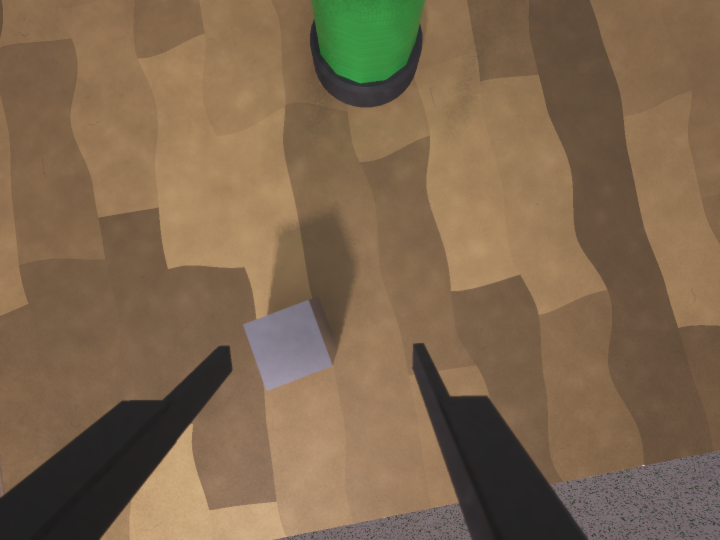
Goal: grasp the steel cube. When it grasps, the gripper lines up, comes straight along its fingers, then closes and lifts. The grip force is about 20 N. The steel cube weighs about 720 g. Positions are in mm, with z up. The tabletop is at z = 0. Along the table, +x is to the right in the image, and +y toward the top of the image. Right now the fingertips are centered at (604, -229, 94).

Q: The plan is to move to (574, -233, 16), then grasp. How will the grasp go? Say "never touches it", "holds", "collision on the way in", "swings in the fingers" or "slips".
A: holds

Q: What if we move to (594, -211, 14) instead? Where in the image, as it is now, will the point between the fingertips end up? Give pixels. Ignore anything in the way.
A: (324, 304)

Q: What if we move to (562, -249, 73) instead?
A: (251, 382)

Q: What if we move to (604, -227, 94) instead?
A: (322, 352)

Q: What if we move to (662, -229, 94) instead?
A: (447, 356)

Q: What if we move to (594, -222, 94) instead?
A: (301, 340)

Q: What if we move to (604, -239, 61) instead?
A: (329, 357)

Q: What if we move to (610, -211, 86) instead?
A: (337, 315)

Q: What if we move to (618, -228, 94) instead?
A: (353, 353)
